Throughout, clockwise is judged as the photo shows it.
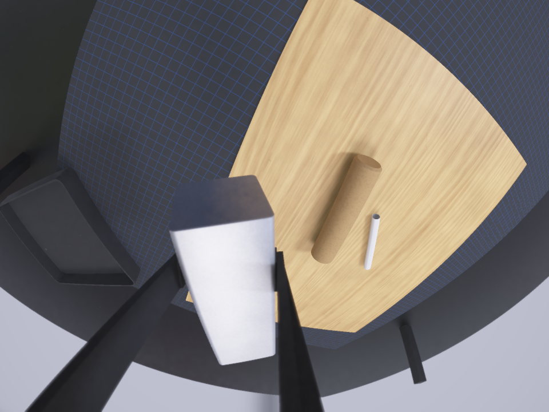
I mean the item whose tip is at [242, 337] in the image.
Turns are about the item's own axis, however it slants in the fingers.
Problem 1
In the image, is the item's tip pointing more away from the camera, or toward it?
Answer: Away

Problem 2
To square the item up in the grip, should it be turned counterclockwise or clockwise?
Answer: Clockwise

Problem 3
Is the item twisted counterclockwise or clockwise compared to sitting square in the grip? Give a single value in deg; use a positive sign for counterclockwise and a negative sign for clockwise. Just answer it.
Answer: 15
